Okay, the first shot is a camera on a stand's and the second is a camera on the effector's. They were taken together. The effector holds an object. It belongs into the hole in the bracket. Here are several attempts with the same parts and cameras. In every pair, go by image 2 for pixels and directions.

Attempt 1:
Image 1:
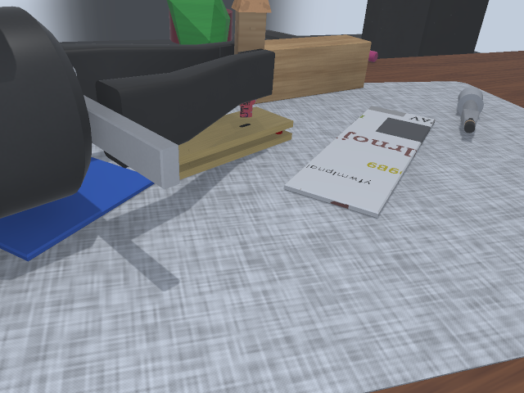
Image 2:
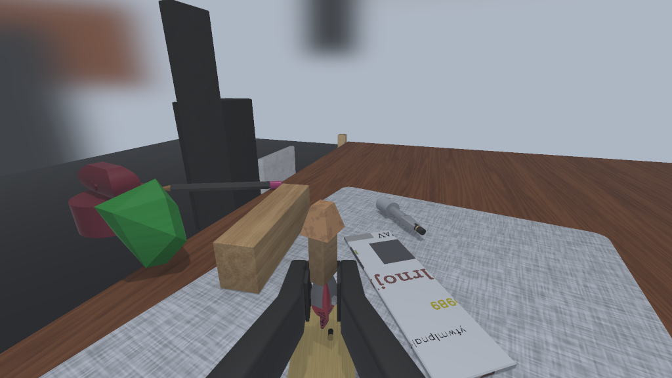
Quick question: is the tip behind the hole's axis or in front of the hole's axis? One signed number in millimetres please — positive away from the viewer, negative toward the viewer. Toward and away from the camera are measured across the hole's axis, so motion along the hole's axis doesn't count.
3

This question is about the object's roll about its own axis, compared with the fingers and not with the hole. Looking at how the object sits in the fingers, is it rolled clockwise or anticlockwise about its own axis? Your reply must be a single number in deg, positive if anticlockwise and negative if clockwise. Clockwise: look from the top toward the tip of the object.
-28
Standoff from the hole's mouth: 3 mm

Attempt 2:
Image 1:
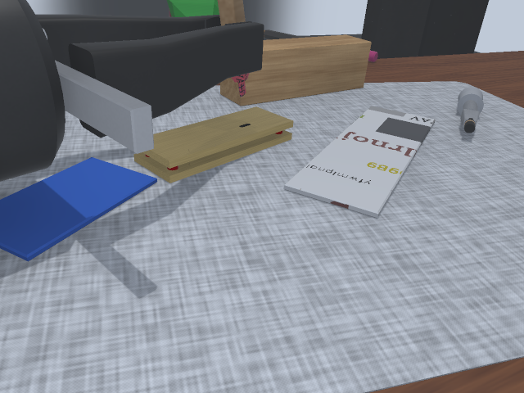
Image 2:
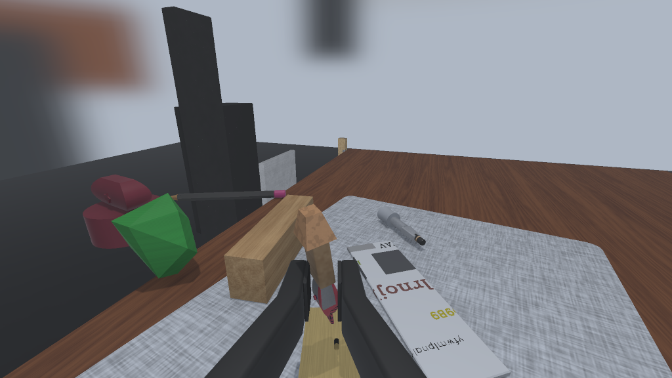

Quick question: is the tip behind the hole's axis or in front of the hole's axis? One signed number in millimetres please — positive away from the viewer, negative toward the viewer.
1

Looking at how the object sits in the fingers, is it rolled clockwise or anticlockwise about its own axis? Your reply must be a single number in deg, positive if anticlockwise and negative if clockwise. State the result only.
27
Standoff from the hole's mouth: 15 mm

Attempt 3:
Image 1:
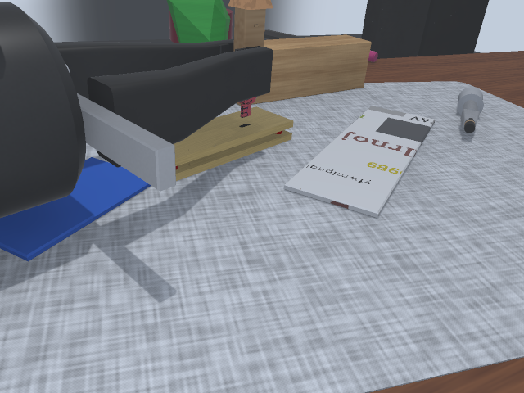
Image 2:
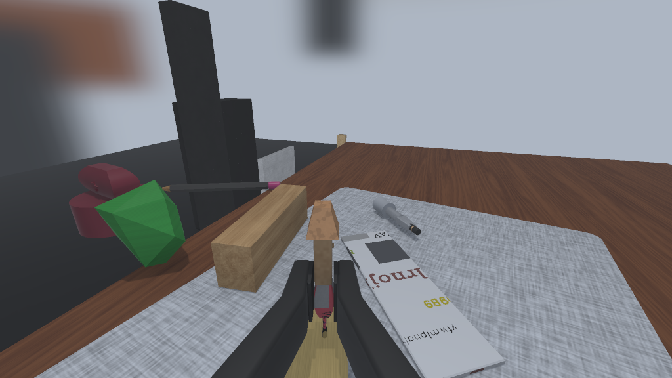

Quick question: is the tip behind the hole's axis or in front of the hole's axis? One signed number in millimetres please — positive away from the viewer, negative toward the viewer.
0

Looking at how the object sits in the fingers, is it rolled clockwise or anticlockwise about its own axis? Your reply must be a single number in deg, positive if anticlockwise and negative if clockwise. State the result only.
0
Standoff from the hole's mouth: 5 mm

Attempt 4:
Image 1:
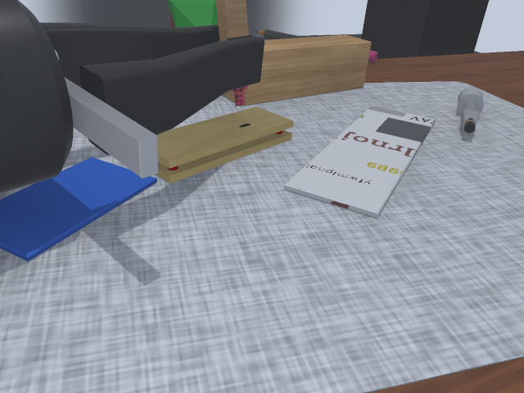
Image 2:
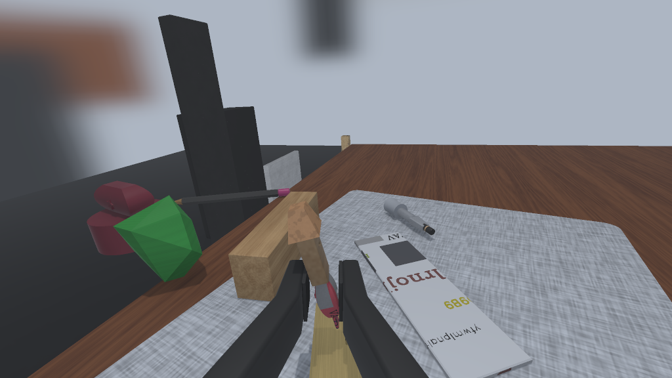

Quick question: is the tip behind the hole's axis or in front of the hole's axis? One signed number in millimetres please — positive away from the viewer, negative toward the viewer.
1

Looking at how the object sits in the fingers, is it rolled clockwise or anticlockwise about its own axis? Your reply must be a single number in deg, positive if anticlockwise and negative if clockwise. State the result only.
0
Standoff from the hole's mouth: 9 mm

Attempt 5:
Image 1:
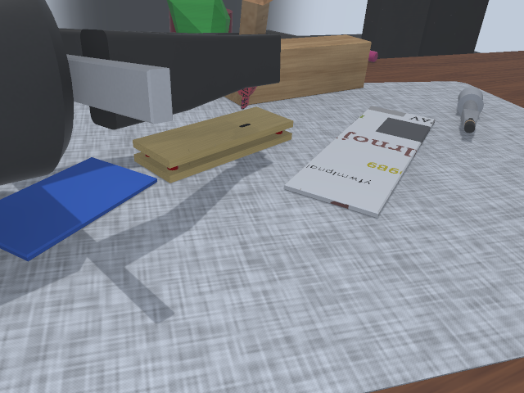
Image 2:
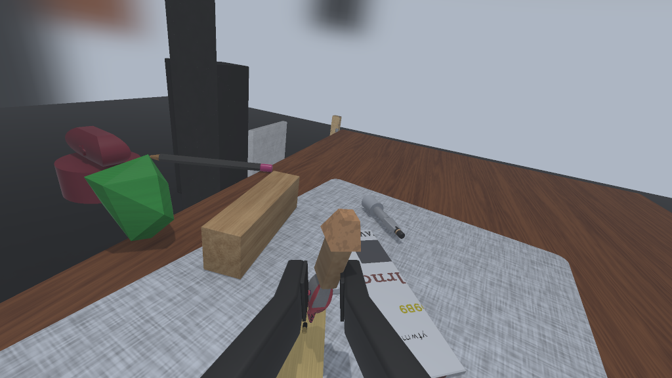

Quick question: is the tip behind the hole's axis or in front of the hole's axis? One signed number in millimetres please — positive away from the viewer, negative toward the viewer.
-3

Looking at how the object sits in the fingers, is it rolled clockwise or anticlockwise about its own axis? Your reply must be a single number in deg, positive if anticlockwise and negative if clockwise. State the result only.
19
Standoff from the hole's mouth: 11 mm

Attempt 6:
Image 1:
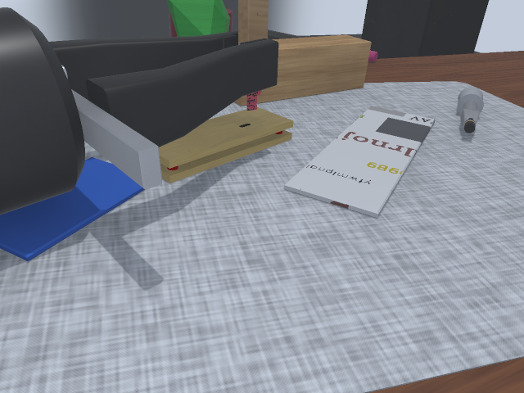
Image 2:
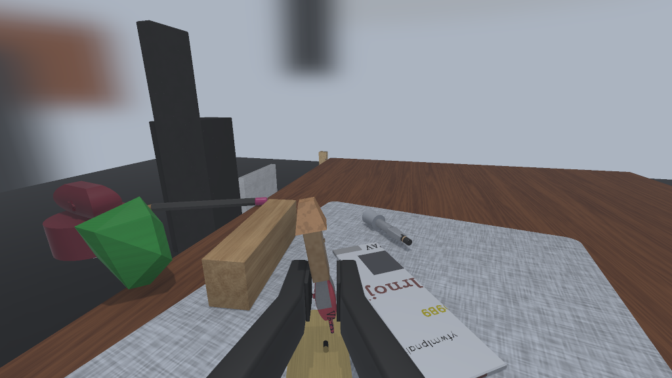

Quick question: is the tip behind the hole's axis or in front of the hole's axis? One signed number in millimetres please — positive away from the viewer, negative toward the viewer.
1

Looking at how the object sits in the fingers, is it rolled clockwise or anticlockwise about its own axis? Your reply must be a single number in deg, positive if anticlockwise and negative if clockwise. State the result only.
3
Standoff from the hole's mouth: 9 mm
